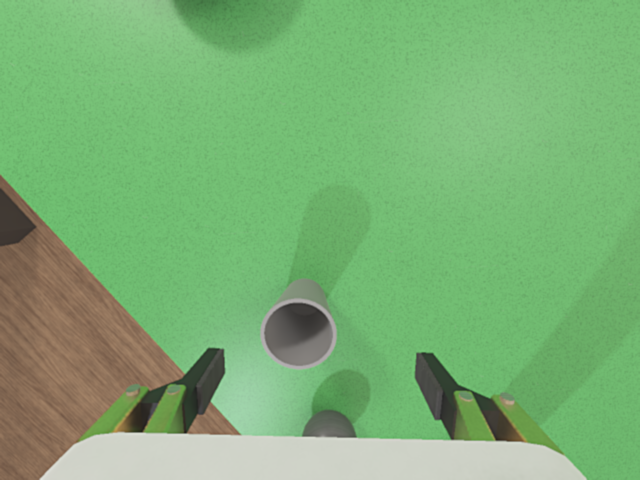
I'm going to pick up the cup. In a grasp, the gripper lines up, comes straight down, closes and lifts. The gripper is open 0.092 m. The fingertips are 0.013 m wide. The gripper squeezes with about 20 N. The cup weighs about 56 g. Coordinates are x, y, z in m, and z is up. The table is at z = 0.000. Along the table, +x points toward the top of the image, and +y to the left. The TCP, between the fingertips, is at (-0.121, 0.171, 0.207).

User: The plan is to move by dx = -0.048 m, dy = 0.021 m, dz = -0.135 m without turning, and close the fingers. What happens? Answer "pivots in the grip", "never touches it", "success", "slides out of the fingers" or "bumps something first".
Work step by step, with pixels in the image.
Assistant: Open fingertips: (252, 324) and (347, 326)
Their height above the table: 0.073 m
Way in: clear.
The fingers overlap it by 0.017 m from their tips.
Width at the pads: 0.069 m
Once gripped, the pads press on it head-on.
Weight: about 56 g
Center of mass: (302, 312), 0.004 m horizontally from the middle of where it's gripped
The pads can hold that.
Answer: success

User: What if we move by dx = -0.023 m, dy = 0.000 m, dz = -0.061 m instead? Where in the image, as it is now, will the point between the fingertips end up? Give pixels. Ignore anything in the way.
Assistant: (320, 341)

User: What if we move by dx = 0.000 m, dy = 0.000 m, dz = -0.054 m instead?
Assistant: (320, 314)
